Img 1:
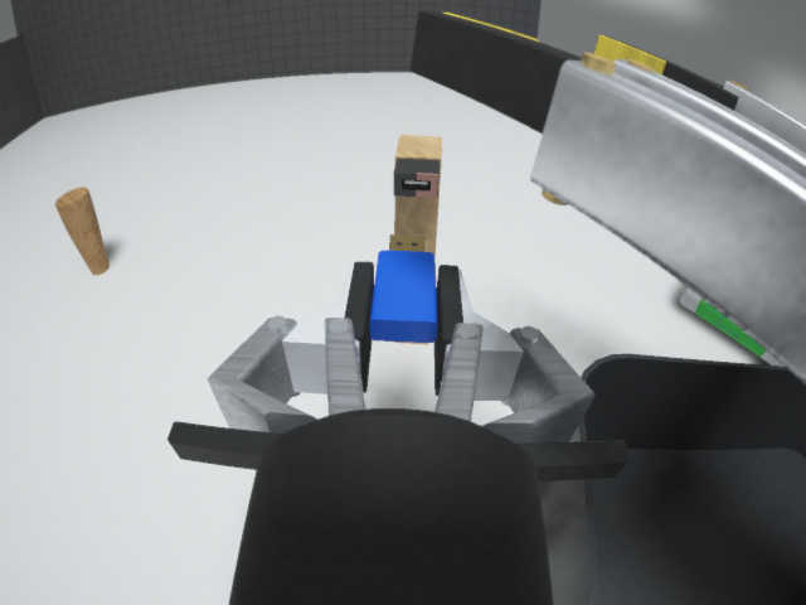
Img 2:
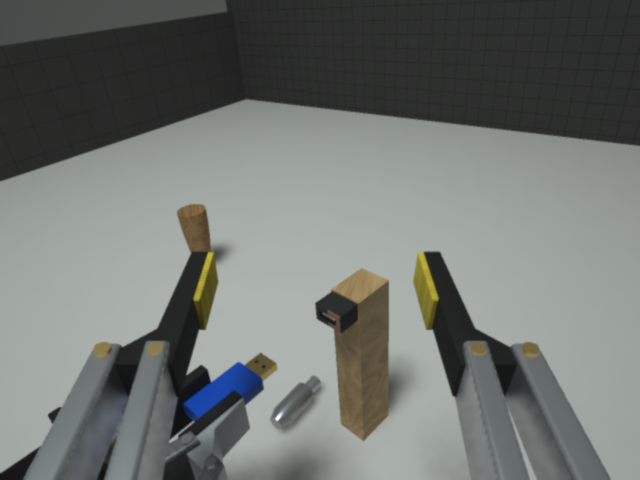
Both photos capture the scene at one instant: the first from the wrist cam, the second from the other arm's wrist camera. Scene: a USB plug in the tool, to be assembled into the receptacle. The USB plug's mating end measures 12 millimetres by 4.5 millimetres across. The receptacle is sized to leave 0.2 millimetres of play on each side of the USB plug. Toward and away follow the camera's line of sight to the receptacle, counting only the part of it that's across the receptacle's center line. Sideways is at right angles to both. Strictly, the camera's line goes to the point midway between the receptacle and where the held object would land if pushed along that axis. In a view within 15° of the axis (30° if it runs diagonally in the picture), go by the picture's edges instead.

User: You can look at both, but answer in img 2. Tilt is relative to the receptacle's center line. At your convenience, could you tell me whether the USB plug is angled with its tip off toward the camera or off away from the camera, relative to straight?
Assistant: Away

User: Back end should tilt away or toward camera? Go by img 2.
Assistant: away

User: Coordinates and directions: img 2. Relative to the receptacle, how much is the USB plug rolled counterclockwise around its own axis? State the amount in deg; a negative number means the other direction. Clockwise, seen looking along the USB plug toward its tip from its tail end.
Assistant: -1

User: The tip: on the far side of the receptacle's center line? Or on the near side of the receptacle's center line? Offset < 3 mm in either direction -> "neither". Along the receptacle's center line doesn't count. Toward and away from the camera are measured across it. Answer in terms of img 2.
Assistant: neither

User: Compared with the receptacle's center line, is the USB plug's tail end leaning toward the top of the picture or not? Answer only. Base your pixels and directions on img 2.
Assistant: no

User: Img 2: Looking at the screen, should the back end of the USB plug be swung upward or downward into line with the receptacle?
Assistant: upward
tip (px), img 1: (407,240)
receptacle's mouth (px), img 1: (416,185)
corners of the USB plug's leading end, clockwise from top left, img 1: (390,234), (424,235), (424,246), (389,244)
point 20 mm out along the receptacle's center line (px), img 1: (413,208)
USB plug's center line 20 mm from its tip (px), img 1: (405,275)
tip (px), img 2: (269,360)
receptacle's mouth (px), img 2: (327,318)
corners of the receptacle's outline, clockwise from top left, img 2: (319,310), (335,319), (336,326), (319,317)
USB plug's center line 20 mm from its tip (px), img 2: (238,385)
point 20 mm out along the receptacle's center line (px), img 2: (302,337)
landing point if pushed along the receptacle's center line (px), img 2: (326,317)
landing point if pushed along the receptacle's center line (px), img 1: (414,185)

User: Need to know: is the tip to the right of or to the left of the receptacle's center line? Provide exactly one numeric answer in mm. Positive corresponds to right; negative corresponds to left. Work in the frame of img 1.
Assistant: -0.7
